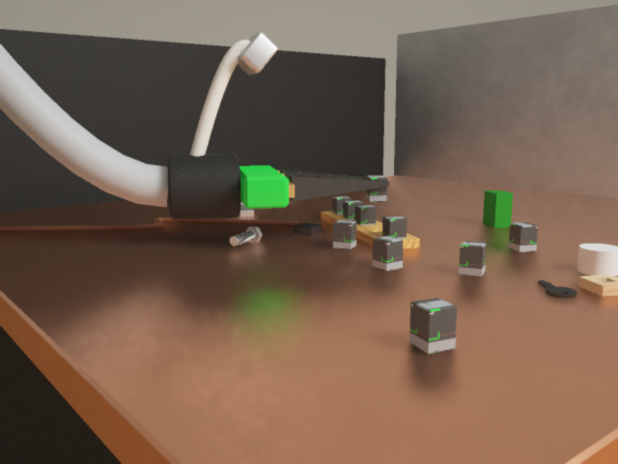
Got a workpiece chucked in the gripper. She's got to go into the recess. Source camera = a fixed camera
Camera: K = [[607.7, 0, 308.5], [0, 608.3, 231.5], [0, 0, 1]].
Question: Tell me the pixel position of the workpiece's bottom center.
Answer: (375, 200)

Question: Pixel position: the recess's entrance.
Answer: (378, 229)

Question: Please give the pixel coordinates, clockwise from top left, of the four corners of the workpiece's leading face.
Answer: (365, 198), (380, 198), (385, 201), (370, 202)

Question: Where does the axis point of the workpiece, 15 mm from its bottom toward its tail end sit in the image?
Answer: (376, 186)

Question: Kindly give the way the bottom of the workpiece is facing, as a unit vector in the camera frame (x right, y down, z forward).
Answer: [-0.02, 0.96, 0.26]

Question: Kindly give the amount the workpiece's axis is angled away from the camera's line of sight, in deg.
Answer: 78.0

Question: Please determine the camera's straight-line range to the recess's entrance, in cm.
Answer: 65.4 cm

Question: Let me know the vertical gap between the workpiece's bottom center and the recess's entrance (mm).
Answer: 31

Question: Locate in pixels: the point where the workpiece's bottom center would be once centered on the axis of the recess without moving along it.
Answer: (379, 201)

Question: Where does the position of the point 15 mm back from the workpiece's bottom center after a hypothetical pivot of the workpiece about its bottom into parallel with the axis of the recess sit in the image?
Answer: (375, 186)

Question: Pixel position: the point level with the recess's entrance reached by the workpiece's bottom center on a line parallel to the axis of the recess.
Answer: (374, 228)

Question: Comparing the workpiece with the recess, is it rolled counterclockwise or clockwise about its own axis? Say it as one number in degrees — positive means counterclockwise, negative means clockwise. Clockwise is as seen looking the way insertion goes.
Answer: -6.0

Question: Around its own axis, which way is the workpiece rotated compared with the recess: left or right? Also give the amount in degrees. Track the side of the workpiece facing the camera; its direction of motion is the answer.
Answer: 6.0° left

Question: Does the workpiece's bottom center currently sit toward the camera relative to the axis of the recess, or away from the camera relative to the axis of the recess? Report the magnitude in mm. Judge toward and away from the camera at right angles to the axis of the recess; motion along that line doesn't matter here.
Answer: Unclear from this view: somewhere between 2 mm toward and 22 mm away. A closer look or another angle would help.
